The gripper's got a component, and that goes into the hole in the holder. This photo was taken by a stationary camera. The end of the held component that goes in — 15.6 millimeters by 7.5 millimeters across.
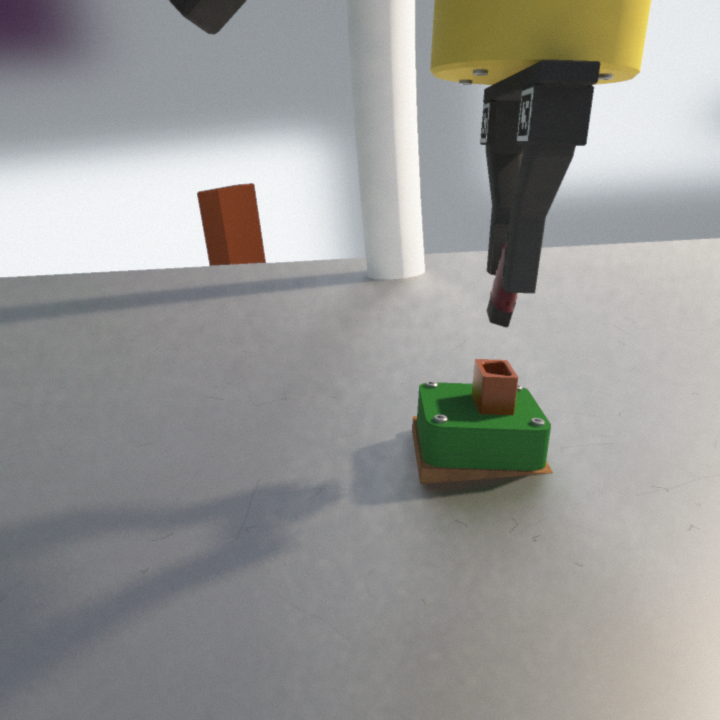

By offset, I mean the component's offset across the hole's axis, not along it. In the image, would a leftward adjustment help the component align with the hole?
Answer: No

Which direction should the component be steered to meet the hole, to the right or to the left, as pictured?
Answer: It should be steered to the right.

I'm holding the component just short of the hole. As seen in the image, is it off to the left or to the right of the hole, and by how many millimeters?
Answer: To the left, 1.7 mm

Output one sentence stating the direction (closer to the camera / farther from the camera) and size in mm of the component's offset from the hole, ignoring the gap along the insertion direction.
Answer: The component is 7.5 mm farther from the camera.

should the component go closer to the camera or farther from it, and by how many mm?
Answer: closer to the camera, 7.5 mm

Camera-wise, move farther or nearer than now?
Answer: Nearer

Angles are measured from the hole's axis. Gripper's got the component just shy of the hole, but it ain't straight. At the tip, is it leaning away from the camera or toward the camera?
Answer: Away

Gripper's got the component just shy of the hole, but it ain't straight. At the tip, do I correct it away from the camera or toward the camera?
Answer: Toward

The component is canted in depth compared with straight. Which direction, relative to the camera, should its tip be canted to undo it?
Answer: Toward the camera

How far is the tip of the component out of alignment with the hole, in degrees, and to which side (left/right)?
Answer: 10 degrees, left
